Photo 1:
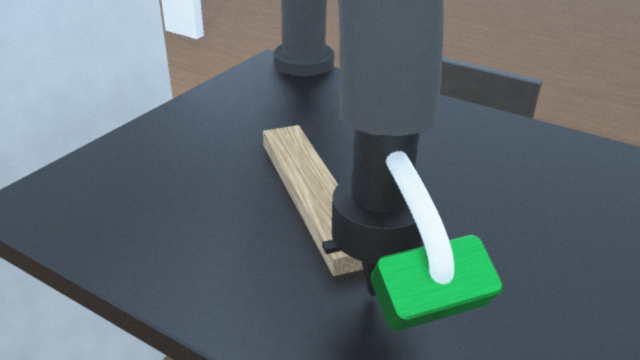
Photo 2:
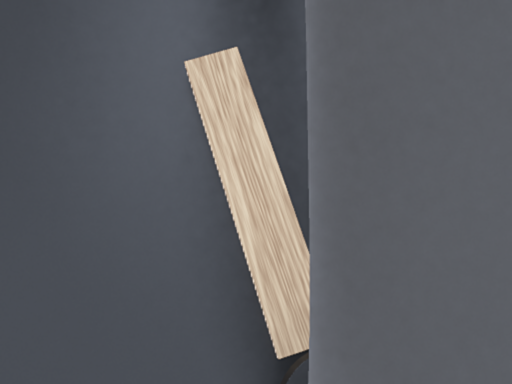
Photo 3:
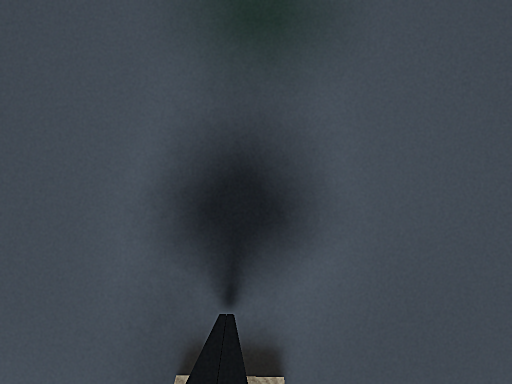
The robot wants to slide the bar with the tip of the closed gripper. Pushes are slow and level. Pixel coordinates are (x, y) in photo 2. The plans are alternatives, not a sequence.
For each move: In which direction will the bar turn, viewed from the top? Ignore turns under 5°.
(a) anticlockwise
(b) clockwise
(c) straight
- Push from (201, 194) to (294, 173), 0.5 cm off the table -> b
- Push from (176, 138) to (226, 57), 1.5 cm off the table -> b
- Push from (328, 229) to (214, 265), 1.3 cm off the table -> b
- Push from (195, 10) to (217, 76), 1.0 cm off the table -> c
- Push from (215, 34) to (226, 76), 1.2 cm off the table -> c
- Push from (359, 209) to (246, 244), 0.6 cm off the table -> b
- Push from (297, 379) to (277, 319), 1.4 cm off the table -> c
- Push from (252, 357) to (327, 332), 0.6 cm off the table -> a
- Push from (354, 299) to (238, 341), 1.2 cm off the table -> b
